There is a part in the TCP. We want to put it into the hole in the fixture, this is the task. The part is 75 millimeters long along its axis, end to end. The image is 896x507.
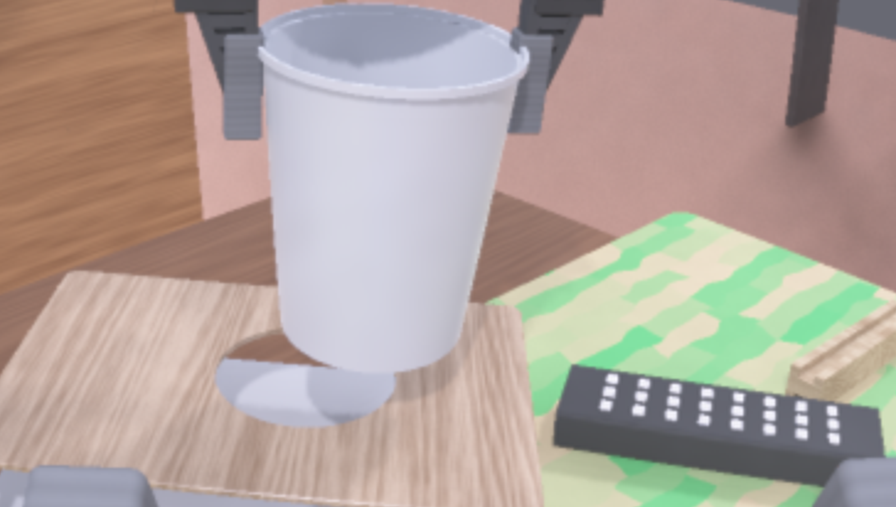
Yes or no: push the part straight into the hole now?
No. Tilt the part's back end 3.0° farther from the camera, pivoting on its tip. Move the part 16.9 mm left and 6.5 mm farther from the camera. Then push it straight in.
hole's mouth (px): (305, 373)
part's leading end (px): (371, 319)
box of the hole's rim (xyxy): [215, 327, 395, 427]
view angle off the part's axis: 56.7°
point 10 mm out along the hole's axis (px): (306, 342)
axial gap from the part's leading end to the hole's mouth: 22.0 mm
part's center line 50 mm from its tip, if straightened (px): (383, 138)
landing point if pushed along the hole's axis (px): (366, 389)
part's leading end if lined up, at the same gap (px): (307, 304)
